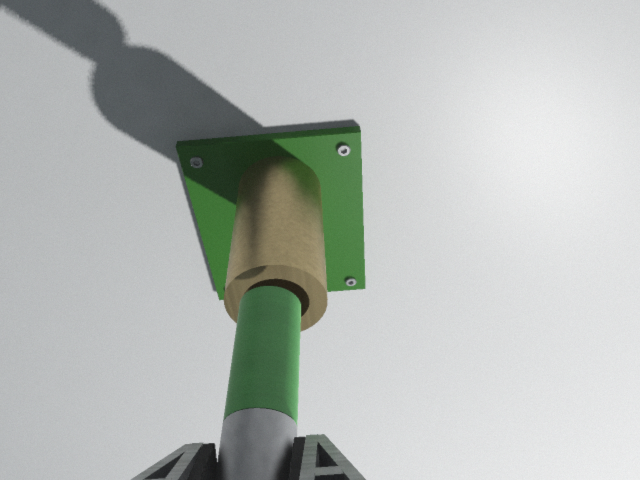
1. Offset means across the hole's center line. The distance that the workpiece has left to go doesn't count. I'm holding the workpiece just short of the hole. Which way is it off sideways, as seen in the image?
Left.
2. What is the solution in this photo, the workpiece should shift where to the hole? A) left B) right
B
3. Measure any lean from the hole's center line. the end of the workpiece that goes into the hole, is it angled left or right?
right
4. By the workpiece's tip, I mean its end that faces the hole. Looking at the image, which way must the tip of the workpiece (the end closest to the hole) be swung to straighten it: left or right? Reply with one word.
left
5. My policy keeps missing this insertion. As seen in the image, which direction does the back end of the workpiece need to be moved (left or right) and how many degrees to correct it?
Right, 1.7 degrees
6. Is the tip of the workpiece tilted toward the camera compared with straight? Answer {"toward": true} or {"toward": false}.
{"toward": true}
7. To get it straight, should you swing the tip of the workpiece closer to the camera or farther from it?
farther
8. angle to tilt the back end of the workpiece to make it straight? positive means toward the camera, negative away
+1.7°
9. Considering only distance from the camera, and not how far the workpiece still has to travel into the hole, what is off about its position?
It is too close to the camera
